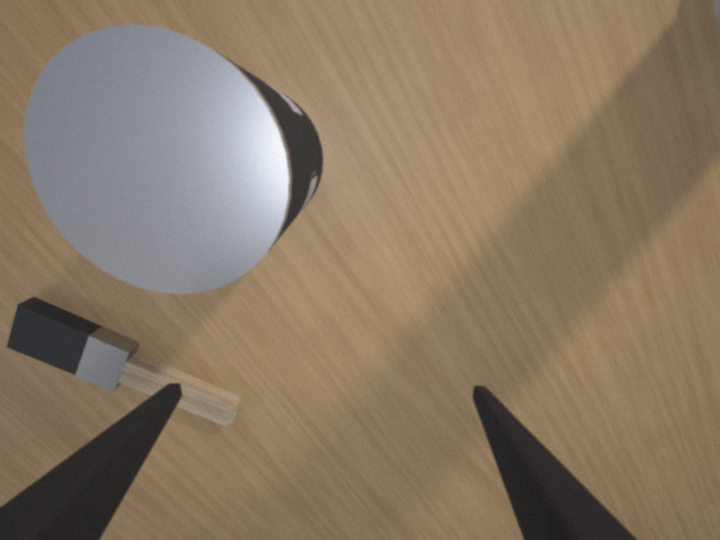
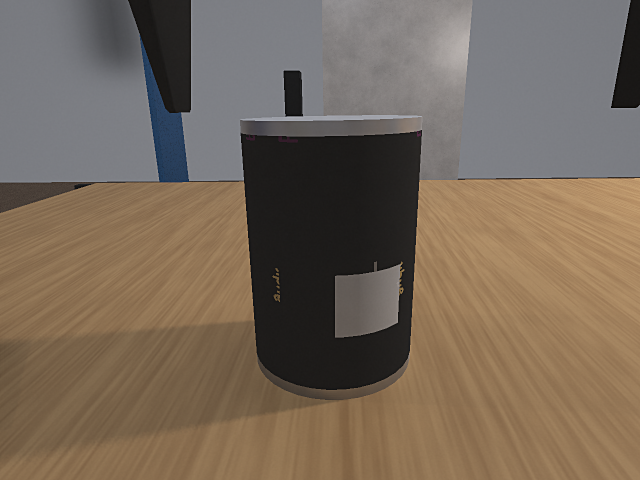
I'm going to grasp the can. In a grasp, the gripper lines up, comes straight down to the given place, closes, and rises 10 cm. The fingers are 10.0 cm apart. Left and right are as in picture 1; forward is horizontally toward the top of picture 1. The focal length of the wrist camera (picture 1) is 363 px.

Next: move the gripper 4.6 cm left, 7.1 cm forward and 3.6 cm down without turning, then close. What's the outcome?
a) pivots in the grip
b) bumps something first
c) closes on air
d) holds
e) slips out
d
